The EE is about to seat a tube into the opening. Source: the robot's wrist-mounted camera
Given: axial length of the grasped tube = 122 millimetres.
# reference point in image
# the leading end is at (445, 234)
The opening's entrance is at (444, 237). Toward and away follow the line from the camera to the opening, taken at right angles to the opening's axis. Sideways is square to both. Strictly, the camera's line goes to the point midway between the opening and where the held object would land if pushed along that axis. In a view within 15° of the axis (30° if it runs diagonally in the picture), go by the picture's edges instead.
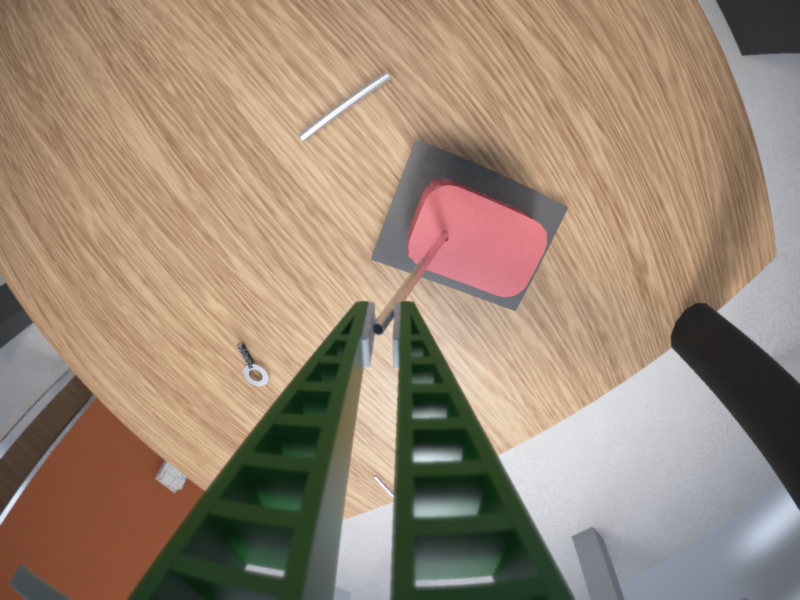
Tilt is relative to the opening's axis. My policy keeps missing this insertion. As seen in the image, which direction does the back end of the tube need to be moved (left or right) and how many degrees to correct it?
Right, 14.8 degrees
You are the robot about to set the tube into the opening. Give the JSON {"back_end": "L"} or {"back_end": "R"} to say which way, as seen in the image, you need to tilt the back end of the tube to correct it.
{"back_end": "R"}
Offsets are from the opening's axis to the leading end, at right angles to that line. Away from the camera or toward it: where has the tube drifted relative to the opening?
Toward it
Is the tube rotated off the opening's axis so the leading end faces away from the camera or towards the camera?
away
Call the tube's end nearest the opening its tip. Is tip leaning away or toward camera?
away
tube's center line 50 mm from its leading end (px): (427, 259)
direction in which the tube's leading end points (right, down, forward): [0.27, -0.42, 0.87]
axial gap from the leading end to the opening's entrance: 1 mm
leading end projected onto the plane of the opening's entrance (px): (444, 234)
